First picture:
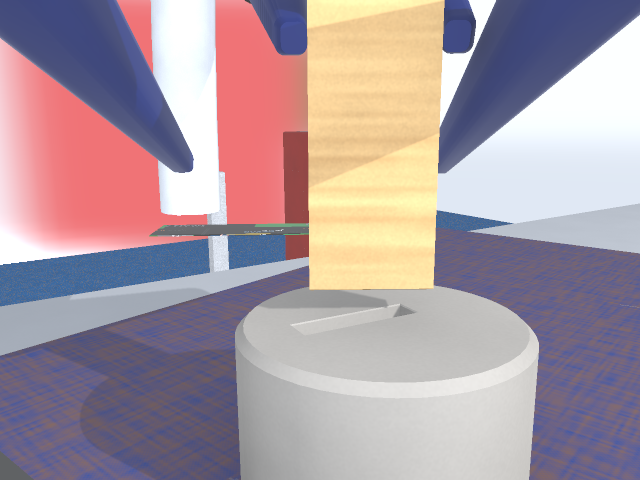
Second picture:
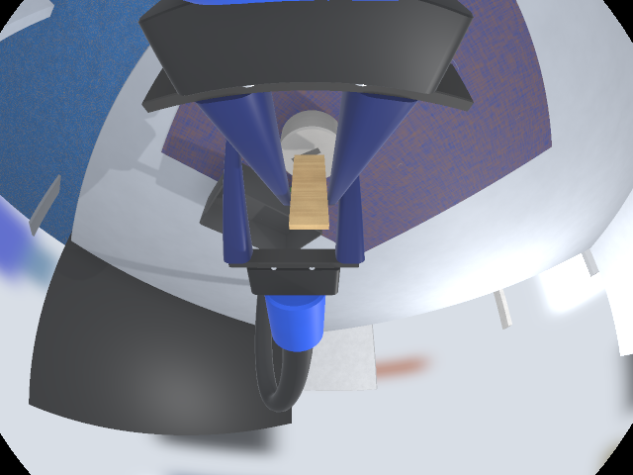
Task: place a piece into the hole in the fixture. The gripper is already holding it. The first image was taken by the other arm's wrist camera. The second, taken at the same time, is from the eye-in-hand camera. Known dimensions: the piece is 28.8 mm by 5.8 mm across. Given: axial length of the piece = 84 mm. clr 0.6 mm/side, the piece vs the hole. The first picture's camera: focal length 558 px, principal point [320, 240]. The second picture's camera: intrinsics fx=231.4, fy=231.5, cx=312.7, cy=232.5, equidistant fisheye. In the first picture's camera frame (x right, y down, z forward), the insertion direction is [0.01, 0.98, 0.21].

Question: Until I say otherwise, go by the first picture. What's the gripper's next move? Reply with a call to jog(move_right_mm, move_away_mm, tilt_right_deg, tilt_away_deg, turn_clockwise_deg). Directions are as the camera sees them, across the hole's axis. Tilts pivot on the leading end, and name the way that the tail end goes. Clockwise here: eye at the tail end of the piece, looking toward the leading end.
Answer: jog(-3.2, -3.6, 0, 0, -27)
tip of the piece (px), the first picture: [370, 286]
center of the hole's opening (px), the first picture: [356, 318]
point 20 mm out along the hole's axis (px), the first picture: [356, 234]
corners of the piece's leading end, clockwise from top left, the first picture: [309, 283], [428, 282], [433, 289], [309, 290]
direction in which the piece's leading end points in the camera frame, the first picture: [0.00, 0.98, 0.20]
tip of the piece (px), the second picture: [309, 157]
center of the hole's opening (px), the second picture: [305, 155]
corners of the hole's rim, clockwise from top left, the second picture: [291, 158], [317, 147], [320, 152], [294, 163]
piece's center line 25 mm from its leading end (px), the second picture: [309, 173]
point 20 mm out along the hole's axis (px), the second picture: [305, 168]
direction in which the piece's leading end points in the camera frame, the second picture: [-0.01, -0.82, 0.57]
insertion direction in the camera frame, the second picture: [0.00, -0.82, 0.57]
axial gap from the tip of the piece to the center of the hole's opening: 6.7 mm
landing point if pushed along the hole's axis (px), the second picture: [309, 153]
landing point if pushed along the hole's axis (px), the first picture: [369, 313]
